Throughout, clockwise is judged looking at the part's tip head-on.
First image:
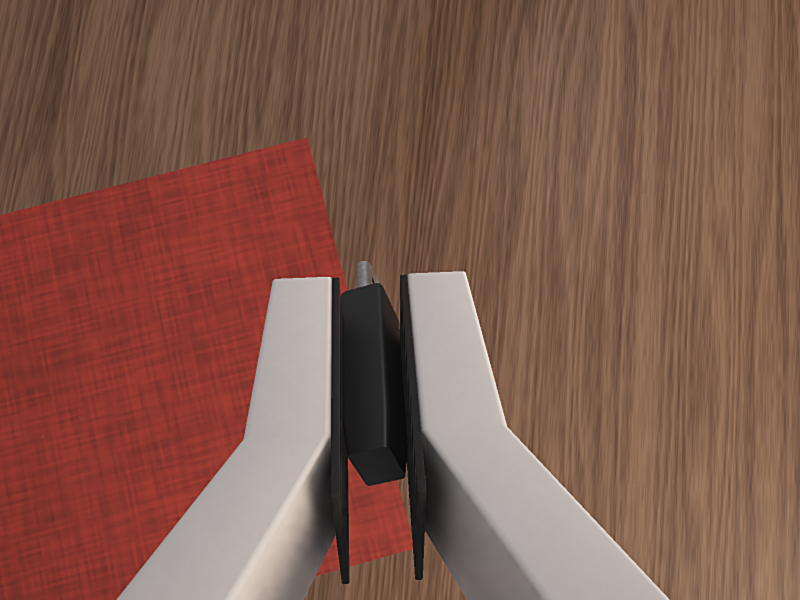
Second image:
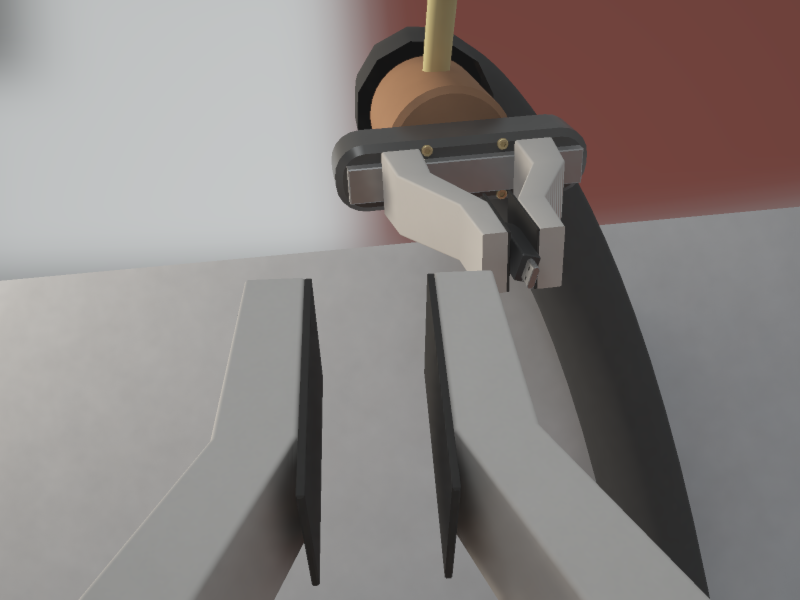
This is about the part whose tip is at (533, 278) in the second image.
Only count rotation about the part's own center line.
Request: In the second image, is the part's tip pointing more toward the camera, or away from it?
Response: Toward
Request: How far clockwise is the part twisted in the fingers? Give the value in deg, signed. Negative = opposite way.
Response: 17
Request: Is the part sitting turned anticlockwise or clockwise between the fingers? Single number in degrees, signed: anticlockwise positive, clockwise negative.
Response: -17
